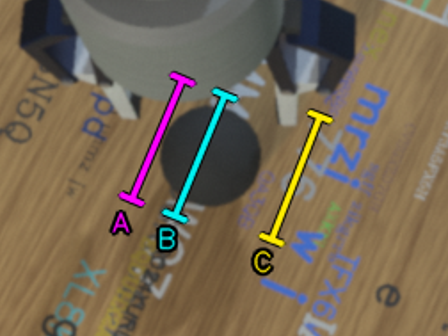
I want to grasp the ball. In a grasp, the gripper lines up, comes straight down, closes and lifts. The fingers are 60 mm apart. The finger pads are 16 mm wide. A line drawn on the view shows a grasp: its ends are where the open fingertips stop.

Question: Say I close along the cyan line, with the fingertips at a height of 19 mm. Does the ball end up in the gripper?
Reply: Yes.
